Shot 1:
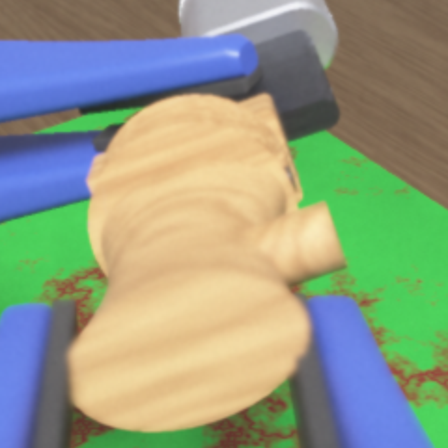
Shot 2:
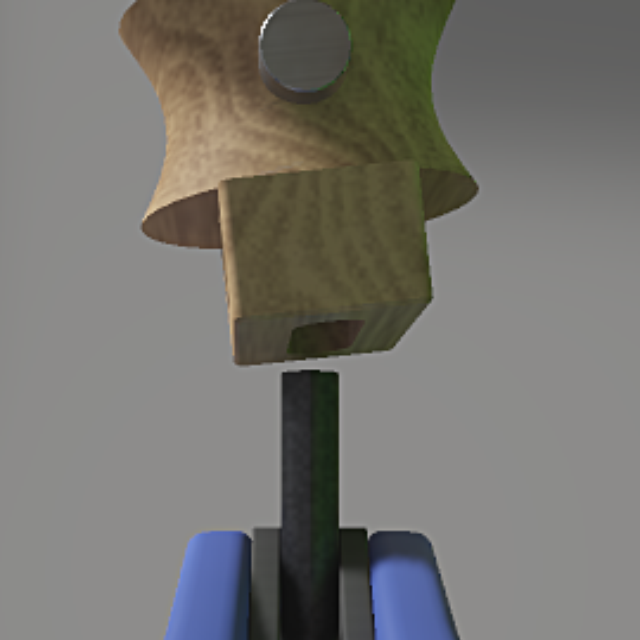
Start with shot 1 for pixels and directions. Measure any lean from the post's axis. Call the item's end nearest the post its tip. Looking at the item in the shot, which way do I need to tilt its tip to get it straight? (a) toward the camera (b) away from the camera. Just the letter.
a
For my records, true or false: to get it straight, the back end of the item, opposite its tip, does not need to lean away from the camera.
False
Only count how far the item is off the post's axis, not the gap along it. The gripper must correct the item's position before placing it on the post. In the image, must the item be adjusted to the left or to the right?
To the right
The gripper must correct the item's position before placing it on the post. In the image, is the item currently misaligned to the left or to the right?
To the left
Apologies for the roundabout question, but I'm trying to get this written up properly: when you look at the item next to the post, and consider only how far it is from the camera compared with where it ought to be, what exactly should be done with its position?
Move it closer to the camera
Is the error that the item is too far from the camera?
Yes
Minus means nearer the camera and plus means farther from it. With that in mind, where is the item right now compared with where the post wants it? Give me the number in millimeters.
+2.7 mm
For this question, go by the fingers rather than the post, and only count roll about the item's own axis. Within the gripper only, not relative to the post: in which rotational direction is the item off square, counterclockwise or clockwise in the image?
Counterclockwise
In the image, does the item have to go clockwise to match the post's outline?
Yes.
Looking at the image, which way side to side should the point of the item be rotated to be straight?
Left
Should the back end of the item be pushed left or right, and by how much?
Right, 2°
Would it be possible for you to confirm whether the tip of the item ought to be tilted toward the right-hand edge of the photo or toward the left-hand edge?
It ought to be tilted toward the left-hand edge.
